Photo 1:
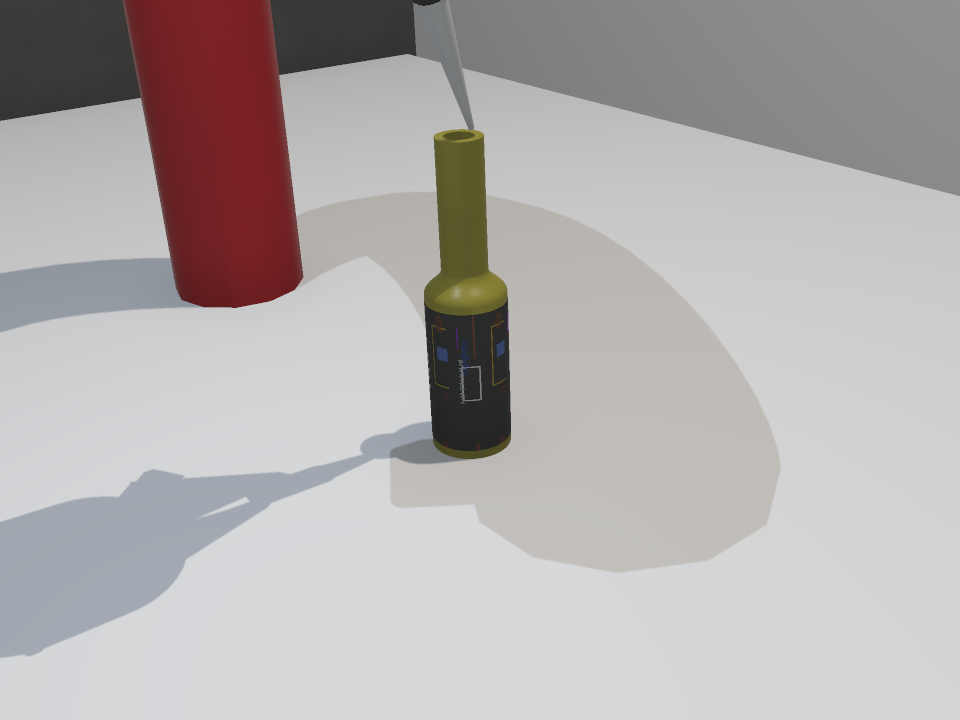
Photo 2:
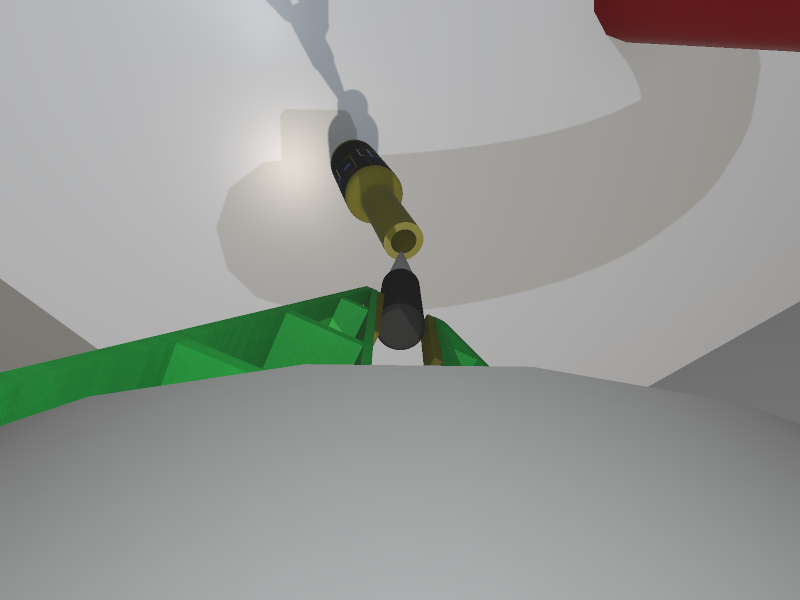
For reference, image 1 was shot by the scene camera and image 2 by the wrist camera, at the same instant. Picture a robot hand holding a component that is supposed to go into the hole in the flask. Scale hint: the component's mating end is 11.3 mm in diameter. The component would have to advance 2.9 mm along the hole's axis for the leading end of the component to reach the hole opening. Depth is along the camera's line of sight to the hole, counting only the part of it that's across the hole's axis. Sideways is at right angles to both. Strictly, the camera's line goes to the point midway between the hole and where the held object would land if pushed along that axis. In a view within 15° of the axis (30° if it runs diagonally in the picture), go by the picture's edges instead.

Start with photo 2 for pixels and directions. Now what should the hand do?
Tilt the component's tail end 5.8° to the right and 20.6° away from the viewer, pivoting on its leading end. Move the component 4 mm to the right and 3 mm toward the viewer. Then guide it straight in.
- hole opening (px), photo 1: (458, 135)
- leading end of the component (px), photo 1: (471, 128)
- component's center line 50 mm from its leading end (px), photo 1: (434, 7)
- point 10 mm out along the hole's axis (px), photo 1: (457, 109)
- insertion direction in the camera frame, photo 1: [0.04, 0.89, 0.45]
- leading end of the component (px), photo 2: (401, 253)
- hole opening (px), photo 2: (403, 241)
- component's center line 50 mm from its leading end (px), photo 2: (400, 283)
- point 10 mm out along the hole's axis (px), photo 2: (409, 250)
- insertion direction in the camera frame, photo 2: [-0.26, -0.52, 0.81]
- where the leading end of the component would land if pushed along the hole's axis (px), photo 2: (399, 251)
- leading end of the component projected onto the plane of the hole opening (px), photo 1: (471, 136)
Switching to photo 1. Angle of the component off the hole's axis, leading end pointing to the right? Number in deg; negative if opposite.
13.2
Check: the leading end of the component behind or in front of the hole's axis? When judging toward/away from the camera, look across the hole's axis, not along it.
in front
